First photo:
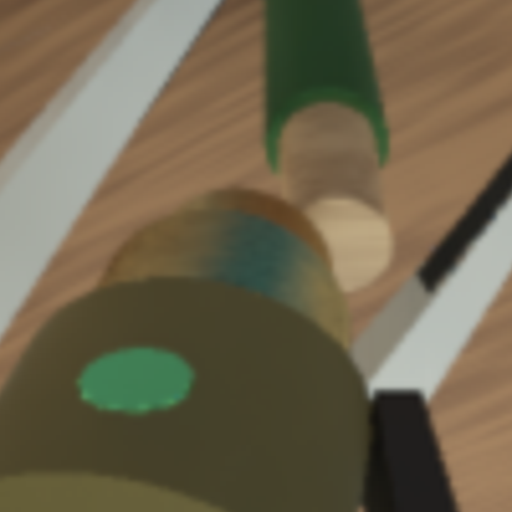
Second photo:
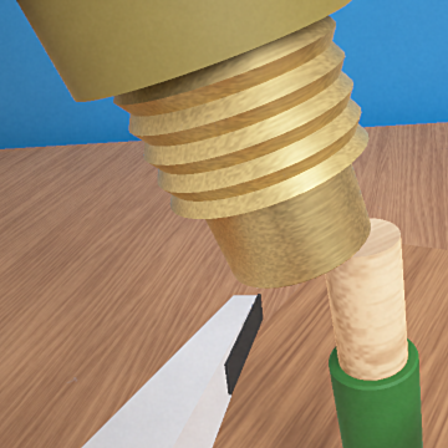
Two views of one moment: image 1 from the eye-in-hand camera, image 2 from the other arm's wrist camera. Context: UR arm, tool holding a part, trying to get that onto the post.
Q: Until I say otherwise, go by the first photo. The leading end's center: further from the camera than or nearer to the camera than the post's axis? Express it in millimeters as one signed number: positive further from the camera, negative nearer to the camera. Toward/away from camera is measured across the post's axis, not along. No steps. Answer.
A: 1
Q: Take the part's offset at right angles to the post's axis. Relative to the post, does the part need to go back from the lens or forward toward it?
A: Forward toward the lens, 1 mm.
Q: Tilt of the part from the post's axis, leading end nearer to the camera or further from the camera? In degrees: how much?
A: further, 6°
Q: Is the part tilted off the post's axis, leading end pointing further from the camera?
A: yes
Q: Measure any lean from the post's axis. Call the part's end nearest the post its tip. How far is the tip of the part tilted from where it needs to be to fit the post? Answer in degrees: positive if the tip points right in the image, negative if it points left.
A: +9°
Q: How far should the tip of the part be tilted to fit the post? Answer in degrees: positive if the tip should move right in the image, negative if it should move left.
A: -9°
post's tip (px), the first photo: (337, 247)
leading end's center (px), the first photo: (243, 271)
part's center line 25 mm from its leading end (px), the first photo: (210, 357)
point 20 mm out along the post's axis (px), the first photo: (344, 325)
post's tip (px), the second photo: (360, 236)
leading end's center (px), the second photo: (301, 245)
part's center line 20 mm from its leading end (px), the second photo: (261, 147)
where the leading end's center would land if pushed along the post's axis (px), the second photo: (305, 264)
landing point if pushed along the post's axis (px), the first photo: (243, 255)
